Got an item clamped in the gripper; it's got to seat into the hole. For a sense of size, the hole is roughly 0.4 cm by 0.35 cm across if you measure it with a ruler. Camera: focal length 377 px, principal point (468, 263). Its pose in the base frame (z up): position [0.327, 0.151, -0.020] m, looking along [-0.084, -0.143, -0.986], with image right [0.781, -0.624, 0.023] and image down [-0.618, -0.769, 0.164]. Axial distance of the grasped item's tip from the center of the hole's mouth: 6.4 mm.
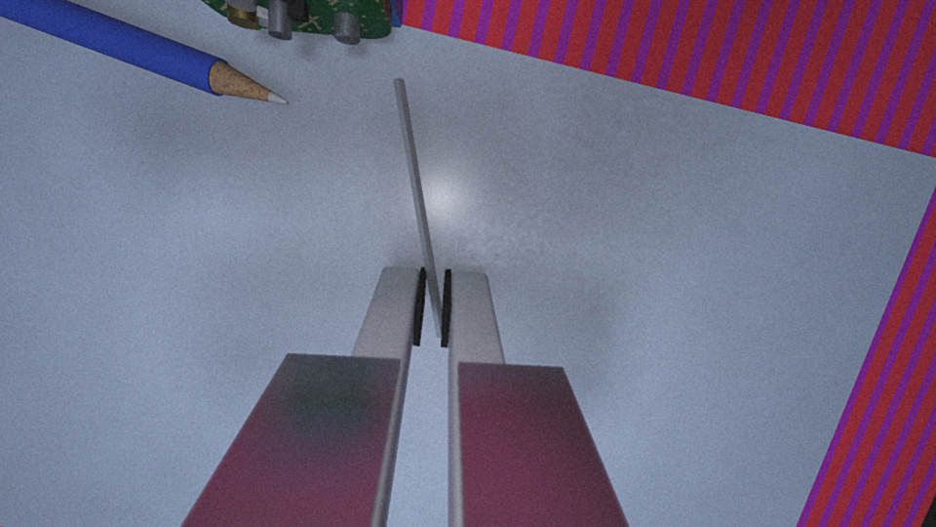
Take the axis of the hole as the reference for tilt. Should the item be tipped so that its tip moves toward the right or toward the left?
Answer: Its tip should move toward the right.

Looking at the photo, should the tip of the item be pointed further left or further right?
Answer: It should be pointed further right.

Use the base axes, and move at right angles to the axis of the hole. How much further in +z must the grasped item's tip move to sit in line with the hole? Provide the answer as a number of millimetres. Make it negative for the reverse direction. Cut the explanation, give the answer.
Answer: 8

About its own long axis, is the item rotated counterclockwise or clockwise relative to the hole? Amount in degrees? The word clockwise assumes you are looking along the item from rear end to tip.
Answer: Hard to tell from this view: somewhere between 27° clockwise and 11° counterclockwise. A closer look or another angle would help.

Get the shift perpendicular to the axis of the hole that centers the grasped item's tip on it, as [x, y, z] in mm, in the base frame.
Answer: [-9.3, 8.8, 8.0]

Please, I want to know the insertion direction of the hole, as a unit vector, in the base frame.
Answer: [0.69, 0.73, 0.00]

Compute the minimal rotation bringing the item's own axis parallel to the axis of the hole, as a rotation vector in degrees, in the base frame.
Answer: [0, 0, -13]

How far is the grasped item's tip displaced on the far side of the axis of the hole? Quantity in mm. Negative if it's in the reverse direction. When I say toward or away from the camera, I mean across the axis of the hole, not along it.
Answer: 5
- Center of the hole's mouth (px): (347, 40)
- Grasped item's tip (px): (398, 79)
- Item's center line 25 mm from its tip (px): (413, 167)
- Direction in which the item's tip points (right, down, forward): [-0.15, -0.98, -0.16]
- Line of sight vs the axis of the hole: 71°
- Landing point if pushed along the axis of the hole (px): (399, 56)
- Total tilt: 13°
